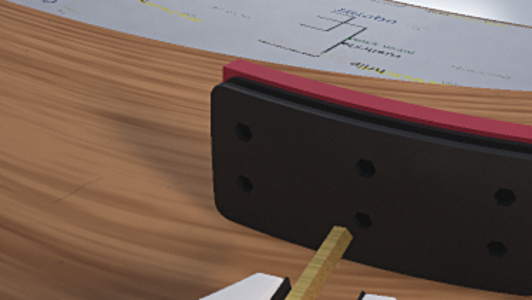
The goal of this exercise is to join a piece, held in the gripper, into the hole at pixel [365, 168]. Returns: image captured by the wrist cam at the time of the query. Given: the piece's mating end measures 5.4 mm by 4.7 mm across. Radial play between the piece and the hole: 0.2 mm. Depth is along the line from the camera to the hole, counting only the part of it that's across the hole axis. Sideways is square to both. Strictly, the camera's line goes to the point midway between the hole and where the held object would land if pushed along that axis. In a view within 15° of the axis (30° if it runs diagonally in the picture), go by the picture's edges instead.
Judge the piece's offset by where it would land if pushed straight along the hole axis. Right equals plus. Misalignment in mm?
3.9 mm
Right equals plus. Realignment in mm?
-3.9 mm
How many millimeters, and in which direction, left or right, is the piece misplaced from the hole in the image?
3.9 mm, right
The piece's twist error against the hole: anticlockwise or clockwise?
The twist error is anticlockwise.
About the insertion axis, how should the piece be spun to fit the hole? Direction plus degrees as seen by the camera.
CW 9.4°
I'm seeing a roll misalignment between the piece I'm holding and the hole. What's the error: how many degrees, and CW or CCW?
9.4° CCW
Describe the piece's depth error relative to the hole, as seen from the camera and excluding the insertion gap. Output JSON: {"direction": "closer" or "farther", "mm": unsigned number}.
{"direction": "farther", "mm": 6.2}
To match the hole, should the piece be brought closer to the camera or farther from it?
Closer
